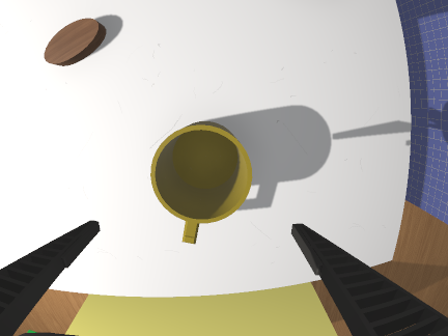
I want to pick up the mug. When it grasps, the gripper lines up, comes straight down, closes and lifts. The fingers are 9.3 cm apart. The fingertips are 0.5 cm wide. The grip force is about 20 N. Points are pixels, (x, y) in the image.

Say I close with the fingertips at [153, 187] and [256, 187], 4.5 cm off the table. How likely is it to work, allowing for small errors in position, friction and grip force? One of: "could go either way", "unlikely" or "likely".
could go either way
